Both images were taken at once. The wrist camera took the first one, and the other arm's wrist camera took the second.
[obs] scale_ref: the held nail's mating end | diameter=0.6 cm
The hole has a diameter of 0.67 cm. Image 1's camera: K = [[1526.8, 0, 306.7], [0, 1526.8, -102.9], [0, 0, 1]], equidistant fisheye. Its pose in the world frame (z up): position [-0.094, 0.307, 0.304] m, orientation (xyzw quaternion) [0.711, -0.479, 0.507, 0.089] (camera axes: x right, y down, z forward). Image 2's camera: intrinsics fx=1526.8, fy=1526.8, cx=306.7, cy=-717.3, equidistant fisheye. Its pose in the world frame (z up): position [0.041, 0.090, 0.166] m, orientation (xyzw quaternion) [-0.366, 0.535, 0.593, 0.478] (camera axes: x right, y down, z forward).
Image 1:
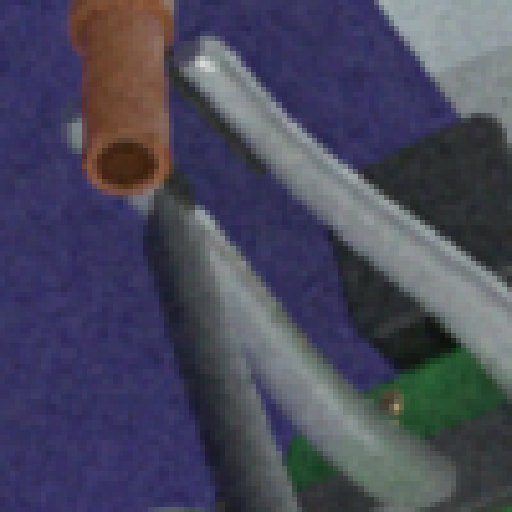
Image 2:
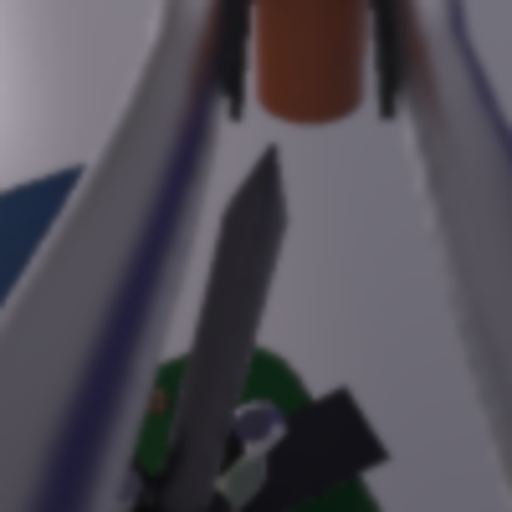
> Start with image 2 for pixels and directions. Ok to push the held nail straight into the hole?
No. Tilt the held nail's tail end 10° right, pivoting on its tip. Move the held nail 3 mm right and 1 mm to the far side. Then slide it straight in.
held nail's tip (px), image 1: (156, 192)
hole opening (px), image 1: (126, 165)
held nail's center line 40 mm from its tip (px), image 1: (244, 467)
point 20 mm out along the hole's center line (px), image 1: (131, 301)
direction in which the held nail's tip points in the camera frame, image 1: [-0.26, -0.41, 0.88]
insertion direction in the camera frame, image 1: [-0.11, -0.52, 0.85]
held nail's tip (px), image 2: (272, 146)
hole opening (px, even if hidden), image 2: (310, 94)
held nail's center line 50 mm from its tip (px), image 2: (192, 460)
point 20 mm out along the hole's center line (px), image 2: (310, 253)
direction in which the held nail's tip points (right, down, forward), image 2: [0.18, -0.97, -0.18]
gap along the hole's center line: 6 mm
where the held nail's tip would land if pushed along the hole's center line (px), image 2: (272, 98)
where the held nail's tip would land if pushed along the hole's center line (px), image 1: (154, 156)
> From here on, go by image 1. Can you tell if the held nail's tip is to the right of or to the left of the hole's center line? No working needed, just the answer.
right
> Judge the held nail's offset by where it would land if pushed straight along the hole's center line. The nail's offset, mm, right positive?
3 mm
